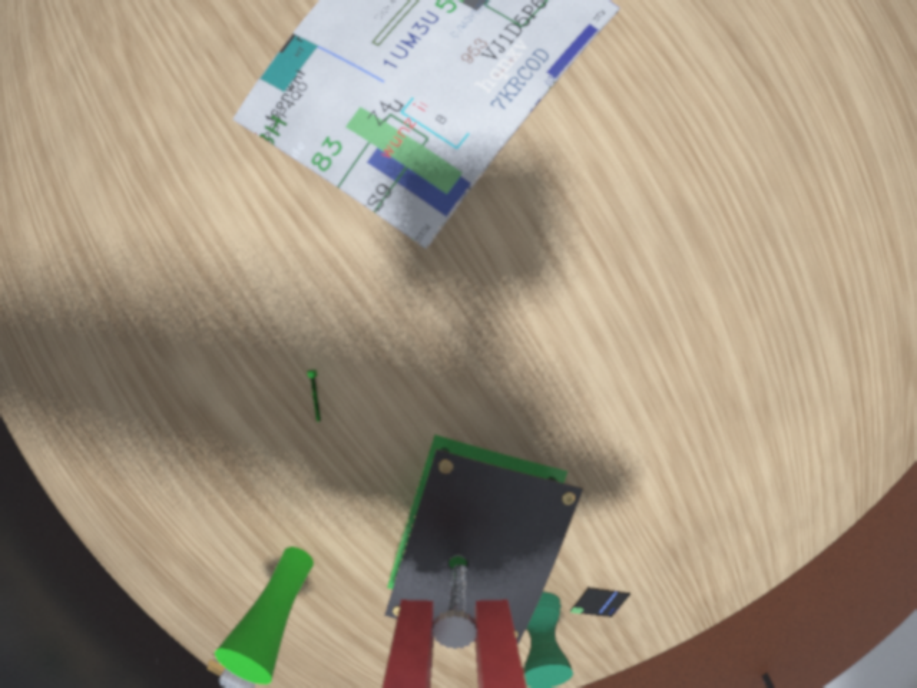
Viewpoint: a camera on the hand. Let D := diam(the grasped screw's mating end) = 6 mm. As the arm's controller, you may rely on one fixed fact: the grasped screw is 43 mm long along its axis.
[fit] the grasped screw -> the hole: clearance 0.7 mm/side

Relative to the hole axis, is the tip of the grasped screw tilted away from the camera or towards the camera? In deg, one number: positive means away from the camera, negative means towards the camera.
-1
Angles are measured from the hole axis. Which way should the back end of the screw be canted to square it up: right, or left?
It should be canted right.
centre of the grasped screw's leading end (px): (459, 570)
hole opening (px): (457, 564)
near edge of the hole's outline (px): (457, 557)
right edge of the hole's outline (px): (466, 563)
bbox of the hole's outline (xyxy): [449, 557, 466, 572]
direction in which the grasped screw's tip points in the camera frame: [0.05, 0.00, 1.00]
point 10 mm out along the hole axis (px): (459, 575)
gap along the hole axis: 4.9 mm
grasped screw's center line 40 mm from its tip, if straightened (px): (465, 625)
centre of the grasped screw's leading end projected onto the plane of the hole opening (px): (458, 565)
